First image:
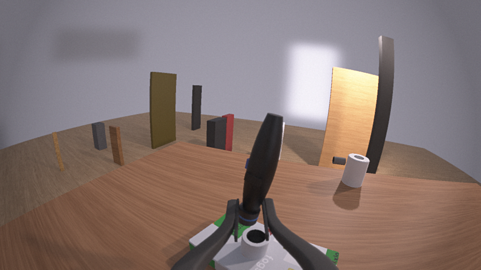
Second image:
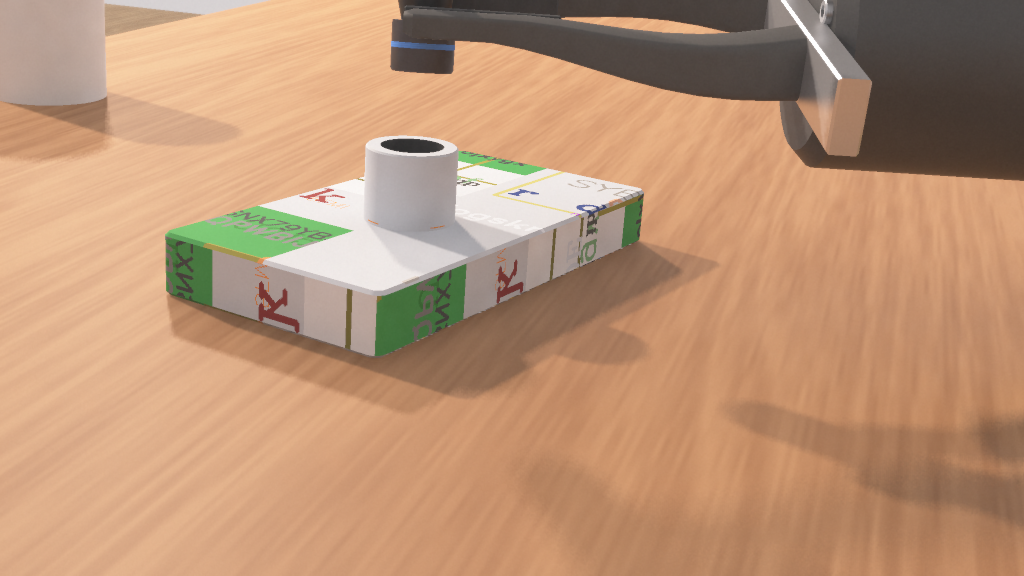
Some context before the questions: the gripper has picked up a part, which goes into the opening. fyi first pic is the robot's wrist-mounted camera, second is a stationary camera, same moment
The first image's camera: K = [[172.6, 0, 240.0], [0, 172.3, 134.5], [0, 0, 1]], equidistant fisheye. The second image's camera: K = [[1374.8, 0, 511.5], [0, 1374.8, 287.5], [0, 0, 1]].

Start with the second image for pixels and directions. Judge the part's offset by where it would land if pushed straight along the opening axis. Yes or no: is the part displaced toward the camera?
Yes
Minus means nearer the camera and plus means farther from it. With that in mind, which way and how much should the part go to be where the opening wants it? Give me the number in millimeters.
+9 mm
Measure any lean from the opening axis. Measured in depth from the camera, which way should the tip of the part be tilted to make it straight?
Away from the camera
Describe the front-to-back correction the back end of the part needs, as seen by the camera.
Leaning toward the camera
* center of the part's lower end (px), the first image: [246, 219]
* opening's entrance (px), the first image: [256, 236]
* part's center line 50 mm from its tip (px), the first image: [266, 149]
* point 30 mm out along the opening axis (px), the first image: [262, 204]
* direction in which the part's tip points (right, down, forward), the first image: [-0.20, 0.95, 0.25]
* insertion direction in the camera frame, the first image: [-0.07, 0.96, 0.25]
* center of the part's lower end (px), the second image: [421, 71]
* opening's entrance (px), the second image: [412, 145]
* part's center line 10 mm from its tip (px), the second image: [424, 23]
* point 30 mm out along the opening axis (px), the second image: [418, 9]
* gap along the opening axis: 18 mm
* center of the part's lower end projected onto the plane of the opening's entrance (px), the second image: [417, 155]
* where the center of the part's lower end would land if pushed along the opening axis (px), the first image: [244, 237]
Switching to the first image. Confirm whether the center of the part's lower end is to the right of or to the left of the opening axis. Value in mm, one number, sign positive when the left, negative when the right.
8
